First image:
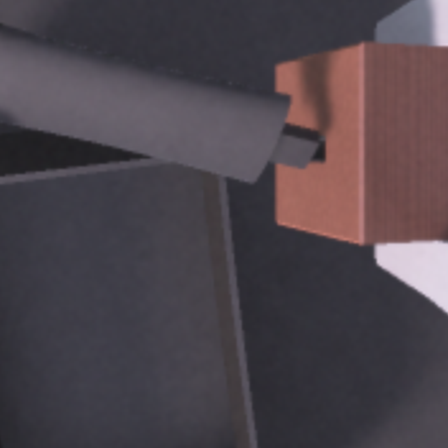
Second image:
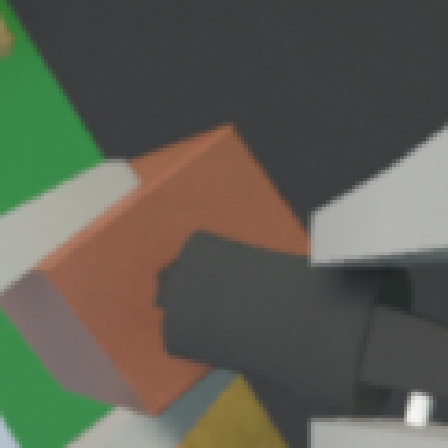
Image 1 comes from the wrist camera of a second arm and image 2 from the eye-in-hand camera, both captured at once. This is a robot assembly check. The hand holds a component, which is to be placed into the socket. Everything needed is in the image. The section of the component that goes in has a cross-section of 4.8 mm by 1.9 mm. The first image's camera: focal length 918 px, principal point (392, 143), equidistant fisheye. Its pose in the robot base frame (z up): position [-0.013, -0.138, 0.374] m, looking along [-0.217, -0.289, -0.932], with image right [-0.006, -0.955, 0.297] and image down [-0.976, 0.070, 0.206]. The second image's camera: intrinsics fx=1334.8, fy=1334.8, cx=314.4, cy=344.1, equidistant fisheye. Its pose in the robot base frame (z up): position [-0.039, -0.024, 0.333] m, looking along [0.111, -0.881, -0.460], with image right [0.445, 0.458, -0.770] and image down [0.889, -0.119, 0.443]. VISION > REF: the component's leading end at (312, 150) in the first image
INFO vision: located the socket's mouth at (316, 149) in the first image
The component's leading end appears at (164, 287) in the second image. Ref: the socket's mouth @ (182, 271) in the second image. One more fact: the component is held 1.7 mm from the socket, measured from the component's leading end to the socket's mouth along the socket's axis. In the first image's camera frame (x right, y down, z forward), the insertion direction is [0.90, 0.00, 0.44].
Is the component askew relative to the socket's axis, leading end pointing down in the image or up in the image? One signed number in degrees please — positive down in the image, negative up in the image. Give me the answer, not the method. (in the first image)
13
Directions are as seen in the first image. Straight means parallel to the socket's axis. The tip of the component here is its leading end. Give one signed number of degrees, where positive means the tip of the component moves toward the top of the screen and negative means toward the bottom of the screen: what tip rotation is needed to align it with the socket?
13
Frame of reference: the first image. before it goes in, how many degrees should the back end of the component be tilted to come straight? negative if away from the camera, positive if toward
+4°
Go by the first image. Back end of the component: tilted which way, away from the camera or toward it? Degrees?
Away from the camera, 4°
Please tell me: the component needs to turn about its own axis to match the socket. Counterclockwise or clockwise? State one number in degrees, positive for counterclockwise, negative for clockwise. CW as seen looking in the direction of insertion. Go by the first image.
-41
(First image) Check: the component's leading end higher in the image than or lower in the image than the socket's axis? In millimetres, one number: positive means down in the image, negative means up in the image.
0.1
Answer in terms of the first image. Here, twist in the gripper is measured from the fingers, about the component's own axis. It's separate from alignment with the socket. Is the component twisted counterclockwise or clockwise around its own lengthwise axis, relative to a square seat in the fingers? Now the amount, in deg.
Clockwise, 10°
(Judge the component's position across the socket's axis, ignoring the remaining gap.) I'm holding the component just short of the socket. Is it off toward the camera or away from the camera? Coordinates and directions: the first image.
It's off toward the camera.
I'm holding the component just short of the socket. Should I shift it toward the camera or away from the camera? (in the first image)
I should shift it away from the camera.
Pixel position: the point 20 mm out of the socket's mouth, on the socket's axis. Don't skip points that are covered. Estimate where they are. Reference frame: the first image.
(143, 149)
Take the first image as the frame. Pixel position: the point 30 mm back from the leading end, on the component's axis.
(45, 86)
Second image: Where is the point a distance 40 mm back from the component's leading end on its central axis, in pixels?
(385, 347)
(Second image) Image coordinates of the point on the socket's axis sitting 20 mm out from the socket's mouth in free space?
(243, 267)
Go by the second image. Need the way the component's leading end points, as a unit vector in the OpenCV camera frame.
[-0.56, -0.16, 0.81]
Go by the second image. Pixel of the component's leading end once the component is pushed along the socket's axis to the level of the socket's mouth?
(160, 287)
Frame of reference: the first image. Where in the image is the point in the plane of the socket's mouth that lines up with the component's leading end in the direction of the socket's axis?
(326, 150)
